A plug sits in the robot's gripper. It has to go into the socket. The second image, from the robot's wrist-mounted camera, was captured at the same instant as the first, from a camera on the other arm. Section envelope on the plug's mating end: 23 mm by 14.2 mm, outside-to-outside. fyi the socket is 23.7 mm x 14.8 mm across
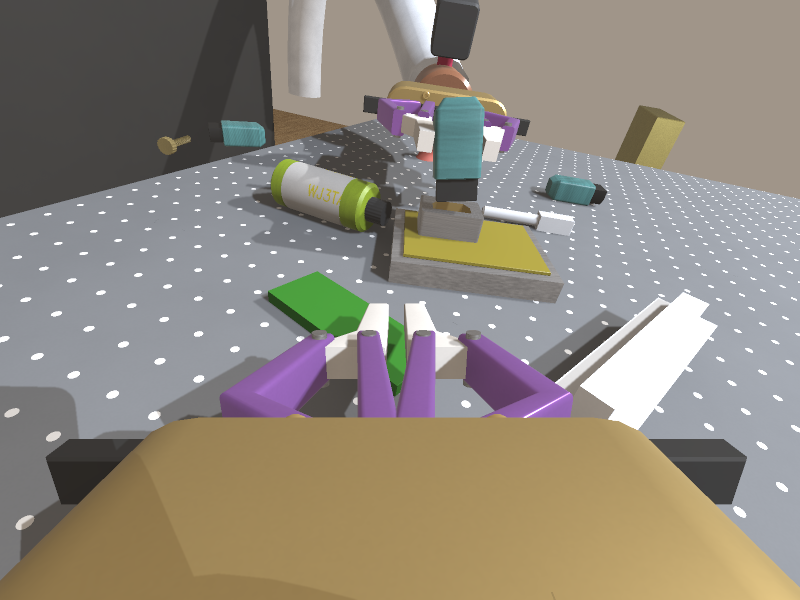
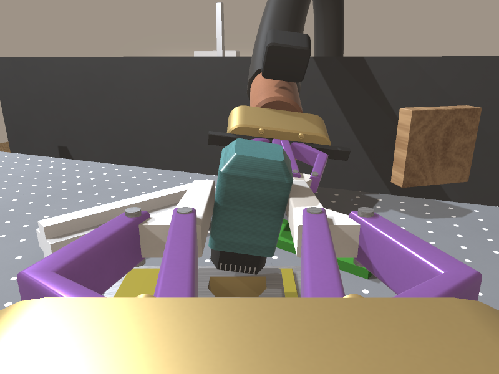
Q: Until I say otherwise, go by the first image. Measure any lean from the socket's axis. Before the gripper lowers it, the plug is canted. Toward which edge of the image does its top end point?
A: Left
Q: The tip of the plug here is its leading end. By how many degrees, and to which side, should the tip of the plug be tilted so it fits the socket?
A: 11.2° to the left
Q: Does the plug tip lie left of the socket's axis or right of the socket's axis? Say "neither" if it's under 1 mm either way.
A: Right
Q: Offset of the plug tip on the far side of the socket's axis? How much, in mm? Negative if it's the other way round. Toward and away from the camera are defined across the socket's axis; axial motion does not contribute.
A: -8.2
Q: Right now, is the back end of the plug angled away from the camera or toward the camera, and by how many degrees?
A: Away from the camera, 11.6 degrees
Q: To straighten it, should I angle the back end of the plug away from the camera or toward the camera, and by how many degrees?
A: Toward the camera, 11.6 degrees
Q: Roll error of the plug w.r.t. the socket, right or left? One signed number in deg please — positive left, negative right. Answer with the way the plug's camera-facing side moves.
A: 0.0
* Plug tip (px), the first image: (455, 200)
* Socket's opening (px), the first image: (451, 206)
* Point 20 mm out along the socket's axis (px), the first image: (458, 173)
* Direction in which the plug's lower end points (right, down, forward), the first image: [0.03, 0.92, 0.39]
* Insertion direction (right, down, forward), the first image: [-0.13, 0.80, 0.58]
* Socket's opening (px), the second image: (237, 286)
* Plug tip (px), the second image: (237, 260)
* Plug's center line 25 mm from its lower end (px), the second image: (247, 212)
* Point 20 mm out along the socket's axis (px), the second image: (236, 241)
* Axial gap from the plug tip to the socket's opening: 7.1 mm
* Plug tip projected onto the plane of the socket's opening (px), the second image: (237, 275)
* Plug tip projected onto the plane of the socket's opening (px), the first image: (452, 211)
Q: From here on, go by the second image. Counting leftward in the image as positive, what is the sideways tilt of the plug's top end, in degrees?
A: -8.7°
